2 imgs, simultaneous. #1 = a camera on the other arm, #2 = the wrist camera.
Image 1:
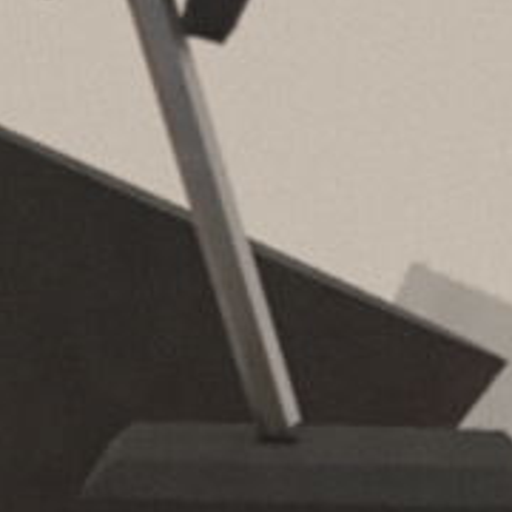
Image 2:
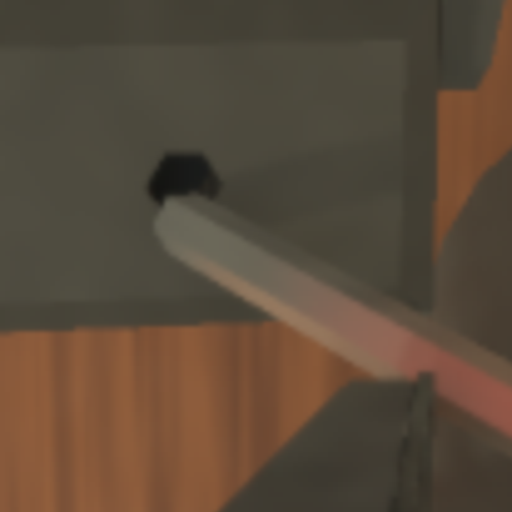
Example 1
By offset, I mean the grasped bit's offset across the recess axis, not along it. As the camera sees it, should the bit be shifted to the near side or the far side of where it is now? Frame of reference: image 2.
the near side
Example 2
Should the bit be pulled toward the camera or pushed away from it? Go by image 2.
pulled
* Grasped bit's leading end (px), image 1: [279, 428]
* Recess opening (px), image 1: [276, 440]
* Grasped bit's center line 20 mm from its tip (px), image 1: [202, 168]
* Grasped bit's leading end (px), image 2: [181, 222]
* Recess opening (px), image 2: [184, 186]
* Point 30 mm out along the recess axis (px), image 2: [264, 384]
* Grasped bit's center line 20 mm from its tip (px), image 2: [358, 322]
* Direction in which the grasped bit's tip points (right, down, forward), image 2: [-0.50, -0.25, 0.83]
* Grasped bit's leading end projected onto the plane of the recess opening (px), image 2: [180, 219]
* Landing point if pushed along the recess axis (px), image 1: [279, 435]
